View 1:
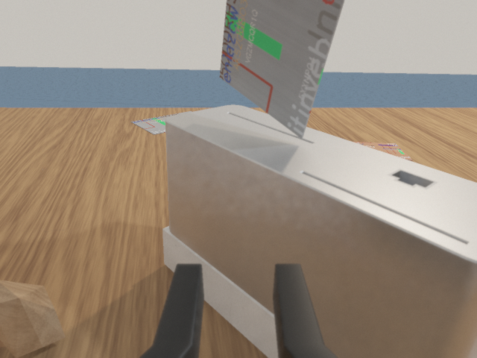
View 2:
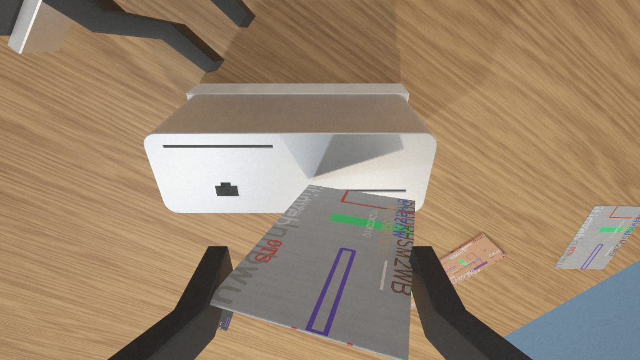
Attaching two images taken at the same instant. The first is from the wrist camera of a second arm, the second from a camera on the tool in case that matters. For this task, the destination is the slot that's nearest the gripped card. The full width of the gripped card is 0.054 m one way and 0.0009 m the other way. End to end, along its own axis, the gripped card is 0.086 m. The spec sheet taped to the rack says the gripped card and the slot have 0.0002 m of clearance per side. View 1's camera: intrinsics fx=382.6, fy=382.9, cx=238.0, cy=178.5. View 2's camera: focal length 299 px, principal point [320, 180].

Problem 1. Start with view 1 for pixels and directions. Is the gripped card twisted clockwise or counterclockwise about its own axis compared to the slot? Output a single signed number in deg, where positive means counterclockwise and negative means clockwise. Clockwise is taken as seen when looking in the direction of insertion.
0.0
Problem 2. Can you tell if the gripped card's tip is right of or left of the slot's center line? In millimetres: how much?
5 mm left
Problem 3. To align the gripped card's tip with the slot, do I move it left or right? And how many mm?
5 mm right
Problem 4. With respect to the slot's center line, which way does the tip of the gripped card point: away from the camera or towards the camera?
Away
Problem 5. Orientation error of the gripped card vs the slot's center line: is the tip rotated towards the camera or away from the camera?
Away
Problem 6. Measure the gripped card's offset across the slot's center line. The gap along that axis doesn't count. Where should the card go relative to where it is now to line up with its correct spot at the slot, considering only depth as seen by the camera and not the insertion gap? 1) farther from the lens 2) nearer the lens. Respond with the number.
1
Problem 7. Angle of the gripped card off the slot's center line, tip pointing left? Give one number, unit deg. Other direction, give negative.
5.7
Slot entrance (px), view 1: [266, 126]
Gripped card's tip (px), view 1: [258, 105]
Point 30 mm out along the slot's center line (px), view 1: [271, 59]
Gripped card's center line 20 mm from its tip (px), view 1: [265, 65]
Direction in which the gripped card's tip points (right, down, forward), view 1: [-0.12, 0.69, 0.71]
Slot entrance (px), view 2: [356, 190]
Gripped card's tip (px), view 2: [359, 192]
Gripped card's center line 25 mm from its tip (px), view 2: [349, 216]
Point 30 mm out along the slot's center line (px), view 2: [362, 228]
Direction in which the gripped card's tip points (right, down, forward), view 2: [0.30, -0.36, 0.88]
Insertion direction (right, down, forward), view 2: [0.00, -0.54, 0.84]
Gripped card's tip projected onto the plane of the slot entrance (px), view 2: [357, 181]
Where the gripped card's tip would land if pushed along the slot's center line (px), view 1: [256, 128]
